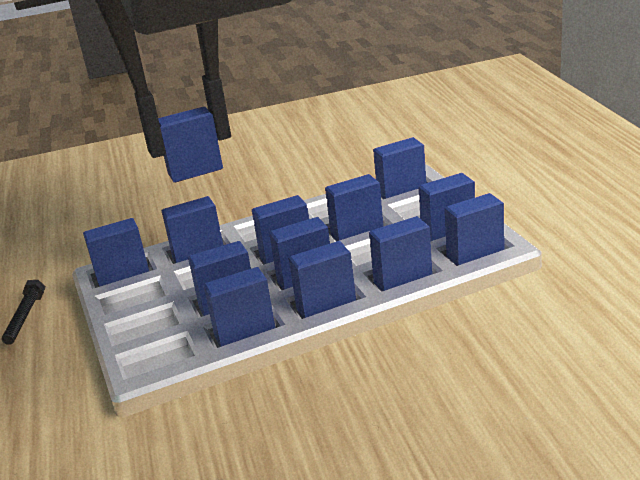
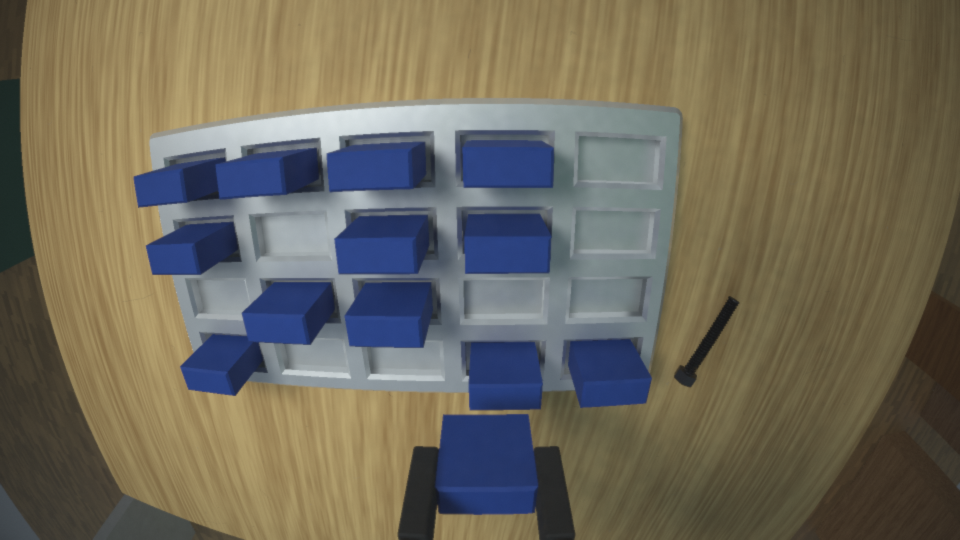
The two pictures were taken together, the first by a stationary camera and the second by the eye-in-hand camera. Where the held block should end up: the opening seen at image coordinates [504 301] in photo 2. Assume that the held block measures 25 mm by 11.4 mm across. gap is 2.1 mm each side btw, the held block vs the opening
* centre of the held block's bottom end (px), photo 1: (195, 172)
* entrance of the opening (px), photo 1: (210, 270)
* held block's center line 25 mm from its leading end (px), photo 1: (185, 124)
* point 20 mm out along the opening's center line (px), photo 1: (203, 235)
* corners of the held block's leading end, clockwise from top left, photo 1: (170, 175), (215, 162), (221, 169), (175, 182)
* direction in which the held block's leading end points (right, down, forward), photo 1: [0.12, 0.86, 0.49]
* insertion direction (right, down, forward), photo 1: [0.11, 0.86, 0.51]
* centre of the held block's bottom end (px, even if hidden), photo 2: (485, 426)
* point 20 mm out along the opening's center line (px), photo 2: (506, 328)
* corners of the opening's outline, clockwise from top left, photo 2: (463, 281), (545, 281), (543, 320), (464, 321)
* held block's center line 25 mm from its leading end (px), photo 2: (486, 489)
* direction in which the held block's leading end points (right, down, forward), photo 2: [-0.01, -0.37, 0.93]
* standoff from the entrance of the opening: 42.1 mm
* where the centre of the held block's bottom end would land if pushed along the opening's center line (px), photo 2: (485, 353)
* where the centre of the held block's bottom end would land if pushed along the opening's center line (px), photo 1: (211, 246)

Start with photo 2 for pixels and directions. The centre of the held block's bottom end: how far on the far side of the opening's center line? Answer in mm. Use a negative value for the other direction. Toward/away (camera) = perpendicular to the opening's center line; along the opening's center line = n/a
21.8

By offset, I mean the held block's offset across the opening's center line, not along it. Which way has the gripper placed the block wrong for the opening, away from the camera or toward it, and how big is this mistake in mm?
Away from the camera, 21.8 mm.

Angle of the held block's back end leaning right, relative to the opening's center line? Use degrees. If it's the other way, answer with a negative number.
0

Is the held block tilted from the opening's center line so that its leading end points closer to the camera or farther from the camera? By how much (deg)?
closer, 1 degree

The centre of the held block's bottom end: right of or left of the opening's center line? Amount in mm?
left, 7.4 mm

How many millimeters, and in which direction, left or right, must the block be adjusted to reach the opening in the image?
7.4 mm, right

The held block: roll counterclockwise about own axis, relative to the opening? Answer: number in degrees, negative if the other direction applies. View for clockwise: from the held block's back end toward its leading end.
0

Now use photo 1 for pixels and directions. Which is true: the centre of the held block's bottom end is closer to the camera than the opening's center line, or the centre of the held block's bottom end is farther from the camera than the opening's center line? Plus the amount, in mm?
farther, 22.8 mm

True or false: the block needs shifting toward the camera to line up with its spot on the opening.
True
